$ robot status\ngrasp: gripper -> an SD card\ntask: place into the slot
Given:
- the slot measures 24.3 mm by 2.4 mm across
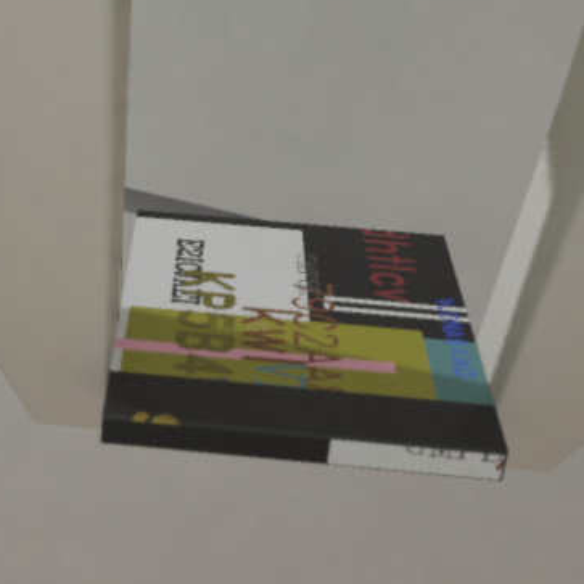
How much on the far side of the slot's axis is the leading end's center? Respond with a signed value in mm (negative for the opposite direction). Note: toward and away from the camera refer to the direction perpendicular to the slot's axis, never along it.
-5.3

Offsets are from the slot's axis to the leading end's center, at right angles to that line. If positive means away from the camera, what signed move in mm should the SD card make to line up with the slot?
+5.3 mm

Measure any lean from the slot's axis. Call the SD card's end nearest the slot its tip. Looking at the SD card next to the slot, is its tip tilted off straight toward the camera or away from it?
Its tip is tilted off away from the camera.

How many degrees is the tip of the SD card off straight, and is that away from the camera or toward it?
3°, away from the camera

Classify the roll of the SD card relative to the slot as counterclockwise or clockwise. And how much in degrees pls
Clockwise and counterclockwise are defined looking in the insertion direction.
Counterclockwise, 9°

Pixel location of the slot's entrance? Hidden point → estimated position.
[179, 212]

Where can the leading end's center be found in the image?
[288, 233]

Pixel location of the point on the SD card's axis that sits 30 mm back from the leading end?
[300, 431]

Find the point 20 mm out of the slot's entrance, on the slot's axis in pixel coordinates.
[166, 323]

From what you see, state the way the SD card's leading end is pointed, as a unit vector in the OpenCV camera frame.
[0.10, -0.48, 0.87]

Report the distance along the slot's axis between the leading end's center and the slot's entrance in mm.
14.2 mm

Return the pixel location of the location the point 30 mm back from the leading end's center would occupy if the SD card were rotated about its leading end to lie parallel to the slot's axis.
[295, 452]

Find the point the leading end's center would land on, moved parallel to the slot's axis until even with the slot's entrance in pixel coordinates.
[285, 160]

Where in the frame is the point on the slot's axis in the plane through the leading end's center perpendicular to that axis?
[170, 288]
